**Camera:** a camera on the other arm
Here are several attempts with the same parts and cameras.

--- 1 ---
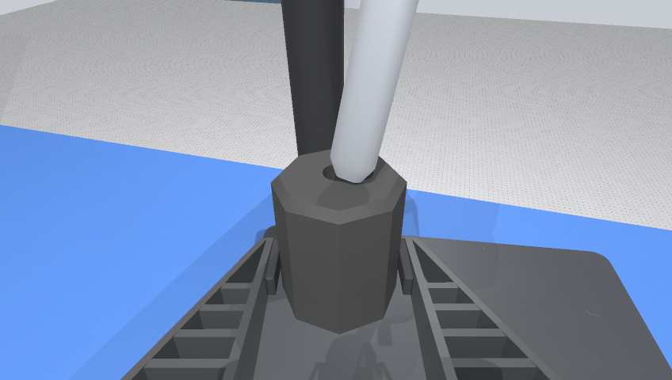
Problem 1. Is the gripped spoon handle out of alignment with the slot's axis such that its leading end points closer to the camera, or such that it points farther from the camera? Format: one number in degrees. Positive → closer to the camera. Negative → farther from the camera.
6.0
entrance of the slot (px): [347, 172]
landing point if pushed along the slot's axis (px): [349, 179]
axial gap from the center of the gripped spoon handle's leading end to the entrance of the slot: 0.8 mm

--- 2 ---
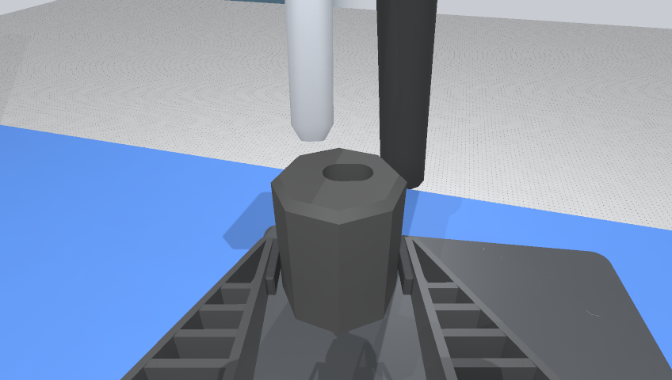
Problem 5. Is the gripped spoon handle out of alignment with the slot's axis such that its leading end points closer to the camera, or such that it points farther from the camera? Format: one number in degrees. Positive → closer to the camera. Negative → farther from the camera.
10.3
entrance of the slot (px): [347, 172]
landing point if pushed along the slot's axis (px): [313, 151]
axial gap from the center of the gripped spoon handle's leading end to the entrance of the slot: 3.6 mm

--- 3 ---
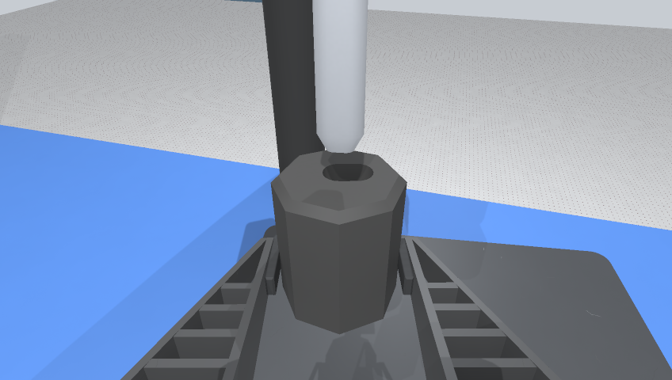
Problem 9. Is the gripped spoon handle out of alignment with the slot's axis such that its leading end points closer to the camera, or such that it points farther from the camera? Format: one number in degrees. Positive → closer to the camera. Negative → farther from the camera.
4.4
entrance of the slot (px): [347, 172]
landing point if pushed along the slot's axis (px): [340, 172]
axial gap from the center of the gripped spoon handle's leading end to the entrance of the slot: 6.2 mm

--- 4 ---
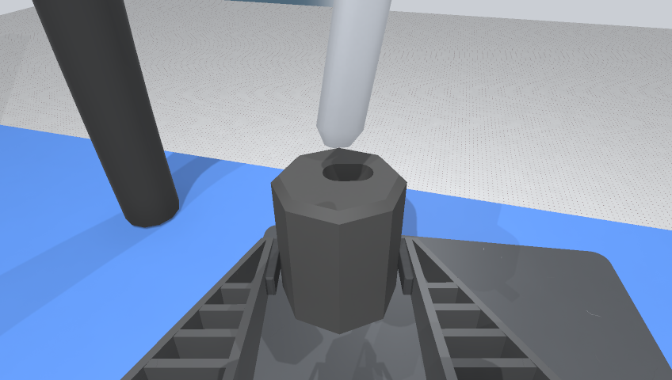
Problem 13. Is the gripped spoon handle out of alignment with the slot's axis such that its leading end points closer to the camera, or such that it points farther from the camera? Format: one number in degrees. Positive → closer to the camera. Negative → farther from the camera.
-1.2
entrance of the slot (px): [347, 172]
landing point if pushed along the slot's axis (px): [337, 175]
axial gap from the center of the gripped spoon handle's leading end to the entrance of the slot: 8.5 mm

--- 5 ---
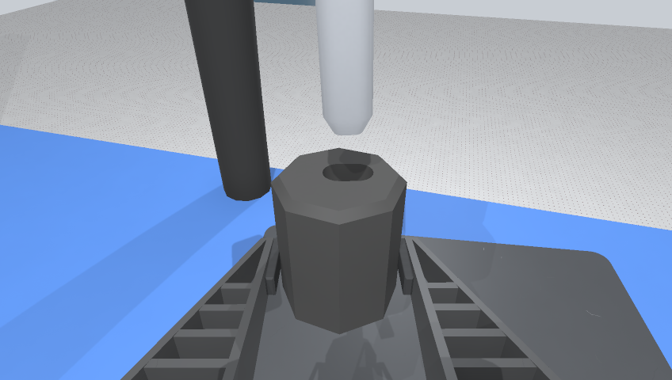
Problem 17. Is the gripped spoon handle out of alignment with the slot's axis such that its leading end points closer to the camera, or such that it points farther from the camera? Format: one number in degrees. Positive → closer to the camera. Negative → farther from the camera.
-0.6
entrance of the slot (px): [347, 172]
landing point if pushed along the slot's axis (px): [347, 175]
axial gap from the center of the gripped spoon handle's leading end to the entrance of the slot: 11.5 mm

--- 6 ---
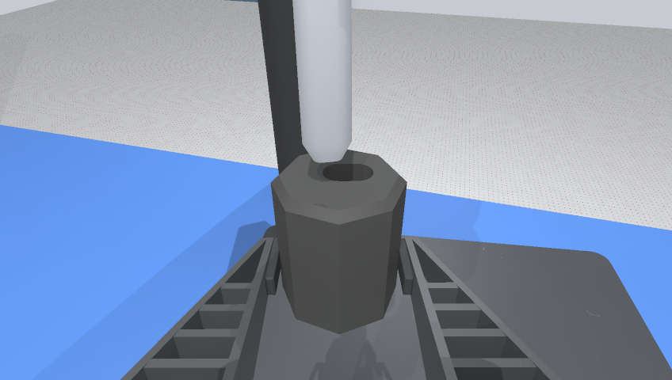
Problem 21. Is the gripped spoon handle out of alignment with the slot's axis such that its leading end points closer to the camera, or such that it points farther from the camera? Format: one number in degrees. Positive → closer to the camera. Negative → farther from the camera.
4.6
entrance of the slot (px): [347, 172]
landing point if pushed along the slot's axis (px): [328, 183]
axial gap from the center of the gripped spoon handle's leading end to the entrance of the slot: 6.6 mm

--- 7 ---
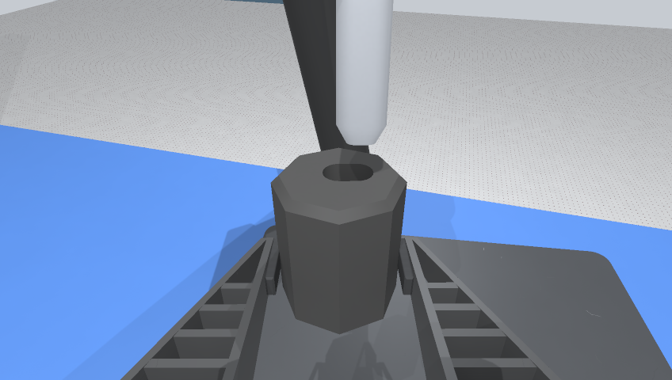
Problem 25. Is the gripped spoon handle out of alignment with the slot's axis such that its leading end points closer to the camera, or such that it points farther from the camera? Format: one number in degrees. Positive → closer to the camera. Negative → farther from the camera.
7.5
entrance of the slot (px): [347, 172]
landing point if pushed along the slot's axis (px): [359, 180]
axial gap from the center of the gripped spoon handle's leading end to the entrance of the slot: 9.9 mm

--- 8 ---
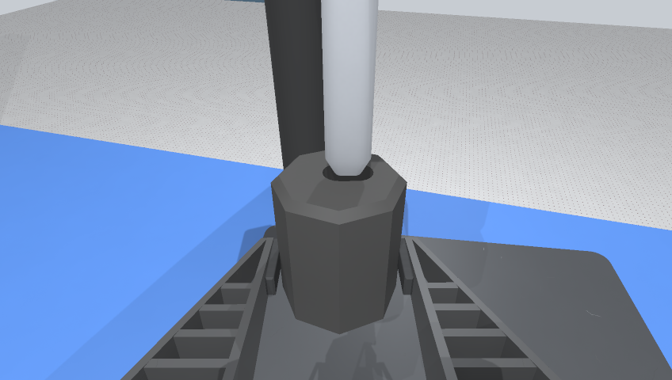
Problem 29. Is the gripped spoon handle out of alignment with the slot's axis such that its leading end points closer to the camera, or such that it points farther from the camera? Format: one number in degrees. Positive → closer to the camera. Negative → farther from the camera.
0.0
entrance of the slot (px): [347, 172]
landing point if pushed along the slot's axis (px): [347, 172]
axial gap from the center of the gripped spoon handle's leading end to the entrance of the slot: 0.2 mm
